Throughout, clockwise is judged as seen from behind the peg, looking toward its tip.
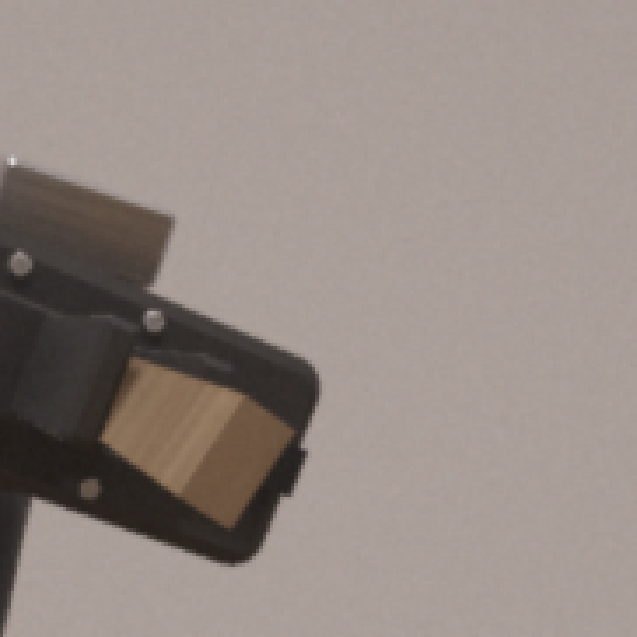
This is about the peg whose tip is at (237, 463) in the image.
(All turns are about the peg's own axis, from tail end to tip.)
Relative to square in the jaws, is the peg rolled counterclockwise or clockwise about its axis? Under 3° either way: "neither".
counterclockwise
